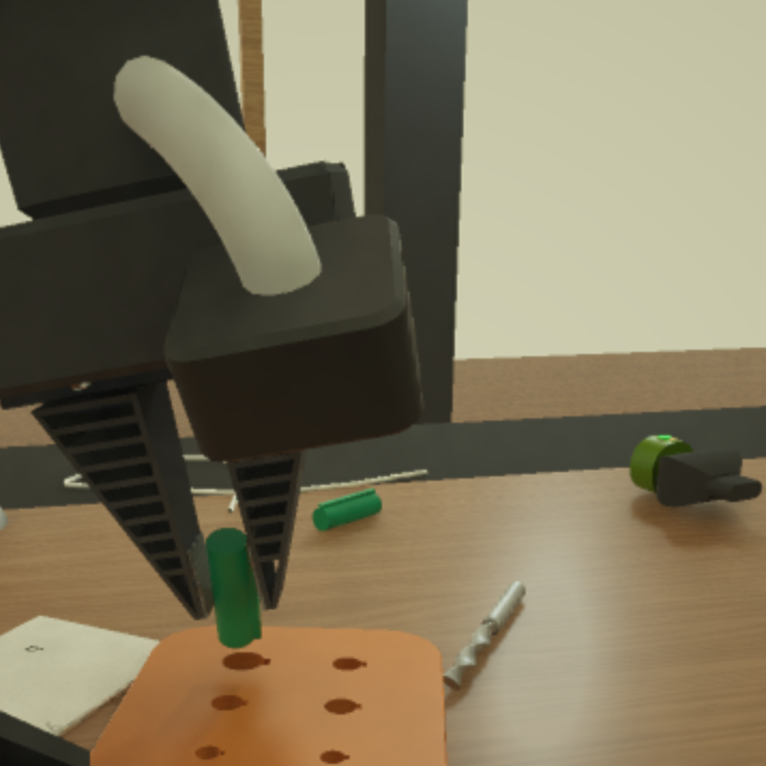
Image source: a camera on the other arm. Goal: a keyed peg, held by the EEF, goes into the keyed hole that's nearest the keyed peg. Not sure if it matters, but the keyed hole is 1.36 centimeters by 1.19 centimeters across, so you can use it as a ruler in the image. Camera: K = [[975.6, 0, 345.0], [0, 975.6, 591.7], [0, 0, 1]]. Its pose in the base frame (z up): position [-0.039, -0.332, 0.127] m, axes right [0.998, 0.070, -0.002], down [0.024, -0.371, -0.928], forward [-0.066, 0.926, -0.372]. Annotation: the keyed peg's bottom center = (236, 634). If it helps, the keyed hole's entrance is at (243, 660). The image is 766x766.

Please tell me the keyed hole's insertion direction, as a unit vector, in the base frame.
[0.00, 0.00, -1.00]
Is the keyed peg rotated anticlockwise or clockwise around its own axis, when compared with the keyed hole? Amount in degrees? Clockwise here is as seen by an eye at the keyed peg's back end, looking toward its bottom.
0 deg
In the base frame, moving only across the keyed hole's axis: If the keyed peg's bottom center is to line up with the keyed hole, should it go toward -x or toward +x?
+x
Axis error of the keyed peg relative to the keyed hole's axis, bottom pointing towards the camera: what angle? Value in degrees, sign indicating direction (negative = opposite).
-22
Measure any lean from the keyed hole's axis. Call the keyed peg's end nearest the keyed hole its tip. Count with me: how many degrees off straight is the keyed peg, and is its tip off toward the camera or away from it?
22 degrees, away from the camera.
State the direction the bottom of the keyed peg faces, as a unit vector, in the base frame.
[-0.03, 0.38, -0.93]
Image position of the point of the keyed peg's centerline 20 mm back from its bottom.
(231, 582)
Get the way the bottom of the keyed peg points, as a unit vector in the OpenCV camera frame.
[0.00, 0.72, 0.70]
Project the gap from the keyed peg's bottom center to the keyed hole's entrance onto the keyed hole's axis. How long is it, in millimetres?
8 mm
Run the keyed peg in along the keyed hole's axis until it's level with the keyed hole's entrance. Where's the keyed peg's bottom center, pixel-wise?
(237, 659)
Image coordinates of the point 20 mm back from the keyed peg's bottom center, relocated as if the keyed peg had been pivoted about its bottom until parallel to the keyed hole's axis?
(233, 567)
